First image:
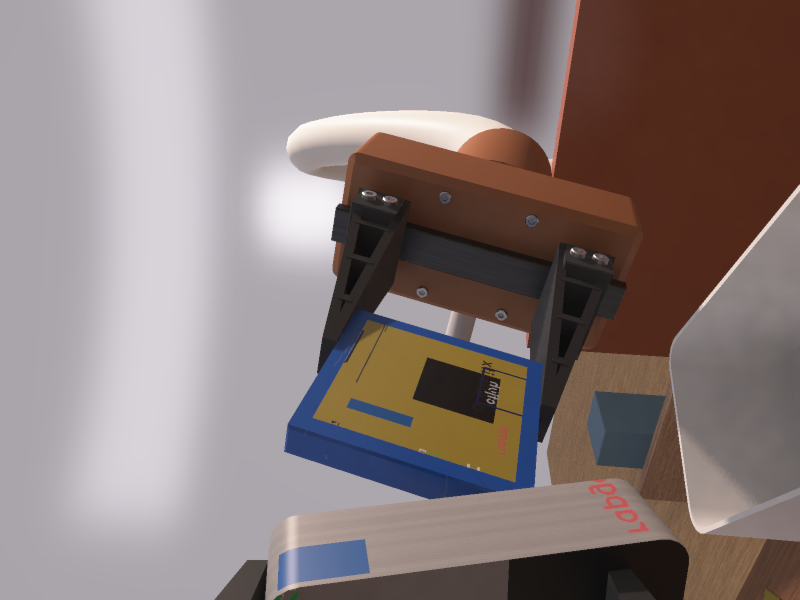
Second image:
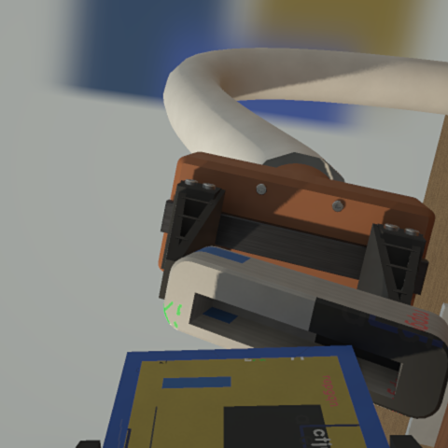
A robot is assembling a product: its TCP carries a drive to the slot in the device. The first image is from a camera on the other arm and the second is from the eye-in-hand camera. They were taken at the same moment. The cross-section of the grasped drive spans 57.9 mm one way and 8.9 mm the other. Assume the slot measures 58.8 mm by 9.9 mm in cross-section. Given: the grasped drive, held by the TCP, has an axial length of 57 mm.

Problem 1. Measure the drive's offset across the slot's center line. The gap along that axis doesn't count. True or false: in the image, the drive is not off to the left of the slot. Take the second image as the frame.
False
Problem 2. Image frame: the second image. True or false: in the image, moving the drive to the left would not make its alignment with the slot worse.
False
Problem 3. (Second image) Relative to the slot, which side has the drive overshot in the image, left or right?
Left
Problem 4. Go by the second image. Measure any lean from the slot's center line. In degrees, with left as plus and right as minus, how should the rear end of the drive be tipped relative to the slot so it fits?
+19.9°
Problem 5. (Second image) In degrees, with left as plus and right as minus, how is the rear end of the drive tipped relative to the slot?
-19.9°
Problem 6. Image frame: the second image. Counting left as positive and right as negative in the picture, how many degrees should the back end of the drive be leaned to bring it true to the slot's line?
19.9°
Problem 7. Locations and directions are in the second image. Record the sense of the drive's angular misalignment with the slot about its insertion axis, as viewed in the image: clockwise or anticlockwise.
anticlockwise
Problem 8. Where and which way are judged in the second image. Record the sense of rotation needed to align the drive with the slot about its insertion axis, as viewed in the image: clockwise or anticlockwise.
clockwise
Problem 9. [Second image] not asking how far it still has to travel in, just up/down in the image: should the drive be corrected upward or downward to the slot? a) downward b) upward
b
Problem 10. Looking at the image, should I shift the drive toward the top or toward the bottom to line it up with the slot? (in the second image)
Shift it toward the top of the image.
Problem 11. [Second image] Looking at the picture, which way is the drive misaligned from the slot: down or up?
Down
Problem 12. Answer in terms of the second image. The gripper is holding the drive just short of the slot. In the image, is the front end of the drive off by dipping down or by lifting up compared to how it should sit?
up
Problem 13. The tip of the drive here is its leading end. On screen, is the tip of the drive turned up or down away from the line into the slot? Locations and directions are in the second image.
up
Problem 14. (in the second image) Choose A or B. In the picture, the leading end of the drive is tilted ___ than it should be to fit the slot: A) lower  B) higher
B
